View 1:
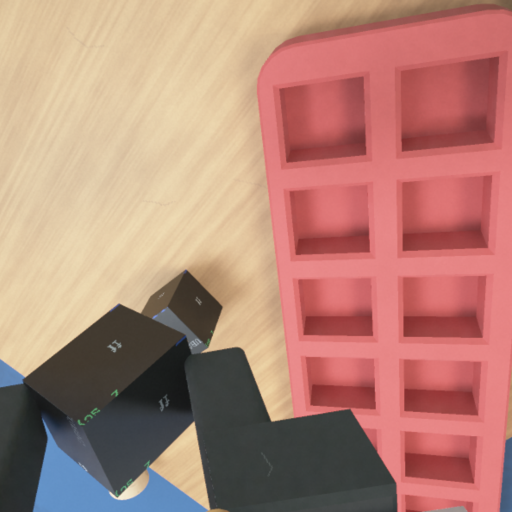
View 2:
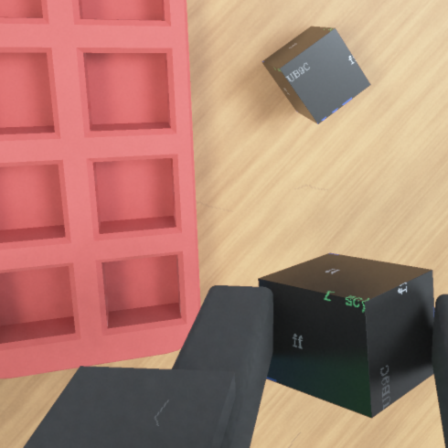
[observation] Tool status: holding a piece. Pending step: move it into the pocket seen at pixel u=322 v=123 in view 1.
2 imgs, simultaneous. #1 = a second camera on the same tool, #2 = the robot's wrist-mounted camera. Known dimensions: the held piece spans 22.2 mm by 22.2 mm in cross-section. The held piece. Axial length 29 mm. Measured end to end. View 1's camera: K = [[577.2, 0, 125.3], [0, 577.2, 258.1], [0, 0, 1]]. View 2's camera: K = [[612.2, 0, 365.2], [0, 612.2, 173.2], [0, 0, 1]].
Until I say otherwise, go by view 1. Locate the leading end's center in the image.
[163, 353]

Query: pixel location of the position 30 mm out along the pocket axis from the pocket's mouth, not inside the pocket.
[317, 154]

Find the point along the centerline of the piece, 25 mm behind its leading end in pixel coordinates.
[82, 425]

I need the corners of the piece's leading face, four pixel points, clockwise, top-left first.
[118, 303], [185, 334], [208, 406], [144, 369]

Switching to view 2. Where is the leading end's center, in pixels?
[299, 312]

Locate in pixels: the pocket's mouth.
[142, 293]

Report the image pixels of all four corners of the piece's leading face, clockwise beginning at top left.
[257, 278], [329, 252], [335, 342], [266, 379]

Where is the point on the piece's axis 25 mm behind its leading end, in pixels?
[388, 335]

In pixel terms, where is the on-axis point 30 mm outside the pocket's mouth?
[144, 336]

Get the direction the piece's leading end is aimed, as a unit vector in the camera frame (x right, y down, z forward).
[-0.77, -0.04, 0.63]

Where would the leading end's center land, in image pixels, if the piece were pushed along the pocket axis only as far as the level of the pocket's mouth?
[240, 207]

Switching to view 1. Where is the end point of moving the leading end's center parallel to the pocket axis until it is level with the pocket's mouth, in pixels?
[227, 212]

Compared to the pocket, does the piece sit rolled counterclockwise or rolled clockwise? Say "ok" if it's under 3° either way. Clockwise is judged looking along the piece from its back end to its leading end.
ok

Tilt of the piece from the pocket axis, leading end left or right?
Right

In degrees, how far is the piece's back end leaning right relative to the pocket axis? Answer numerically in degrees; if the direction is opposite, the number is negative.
-24

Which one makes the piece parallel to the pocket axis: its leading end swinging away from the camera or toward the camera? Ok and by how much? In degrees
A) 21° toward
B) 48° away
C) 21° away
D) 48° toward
C

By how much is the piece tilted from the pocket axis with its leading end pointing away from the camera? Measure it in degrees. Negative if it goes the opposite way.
-21

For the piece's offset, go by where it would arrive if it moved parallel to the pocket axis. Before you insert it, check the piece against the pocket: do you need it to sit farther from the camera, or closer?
Closer

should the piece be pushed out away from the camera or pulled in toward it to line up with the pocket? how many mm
pulled in toward the camera, 38.6 mm
